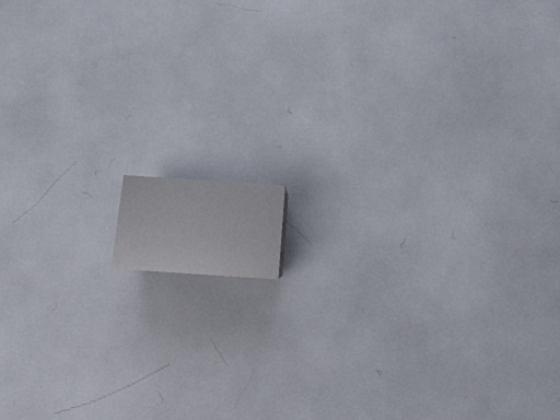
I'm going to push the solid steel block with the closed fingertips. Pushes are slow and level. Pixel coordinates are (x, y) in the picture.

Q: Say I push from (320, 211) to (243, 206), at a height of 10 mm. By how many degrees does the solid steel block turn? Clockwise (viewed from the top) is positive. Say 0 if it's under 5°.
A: -10
